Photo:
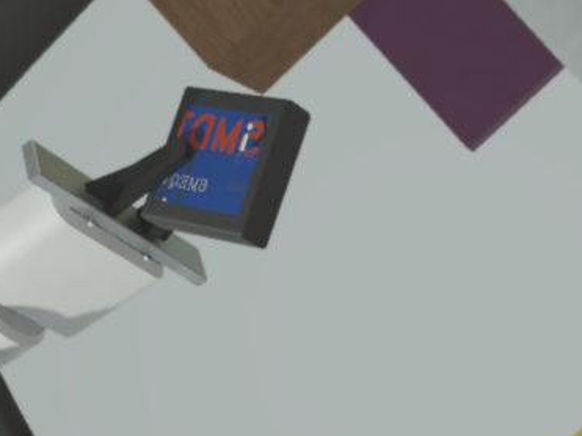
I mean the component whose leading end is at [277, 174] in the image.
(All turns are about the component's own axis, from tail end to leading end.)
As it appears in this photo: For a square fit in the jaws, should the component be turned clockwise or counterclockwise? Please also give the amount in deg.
Clockwise, 5°

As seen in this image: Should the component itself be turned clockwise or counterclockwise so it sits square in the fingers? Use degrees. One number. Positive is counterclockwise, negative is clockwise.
-5

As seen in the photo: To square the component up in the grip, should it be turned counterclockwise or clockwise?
Clockwise
